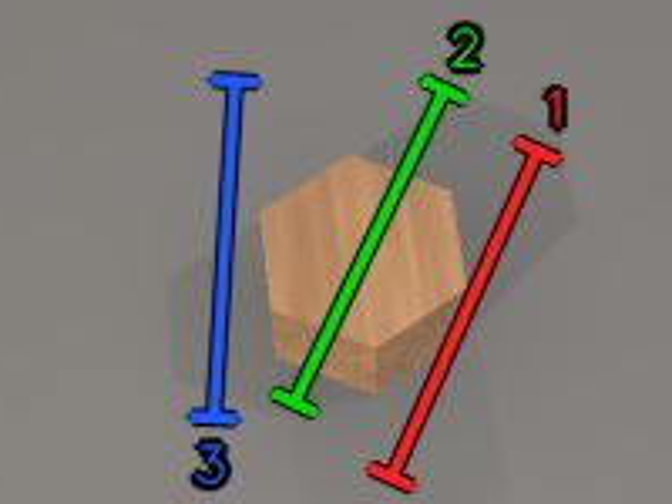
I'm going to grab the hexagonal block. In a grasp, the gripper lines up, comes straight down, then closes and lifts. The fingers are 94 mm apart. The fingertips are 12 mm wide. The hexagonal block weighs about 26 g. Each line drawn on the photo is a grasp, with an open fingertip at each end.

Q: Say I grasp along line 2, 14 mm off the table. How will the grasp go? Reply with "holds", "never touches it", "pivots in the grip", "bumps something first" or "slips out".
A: holds
